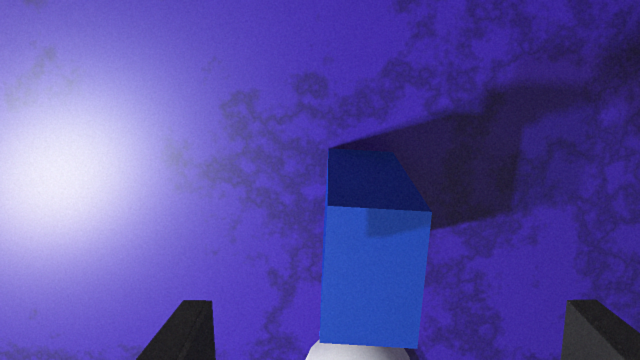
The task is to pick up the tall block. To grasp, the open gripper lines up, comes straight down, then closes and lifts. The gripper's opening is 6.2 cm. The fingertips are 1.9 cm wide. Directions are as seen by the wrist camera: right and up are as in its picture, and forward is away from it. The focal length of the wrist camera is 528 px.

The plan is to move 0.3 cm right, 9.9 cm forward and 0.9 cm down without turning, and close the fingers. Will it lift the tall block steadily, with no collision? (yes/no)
yes
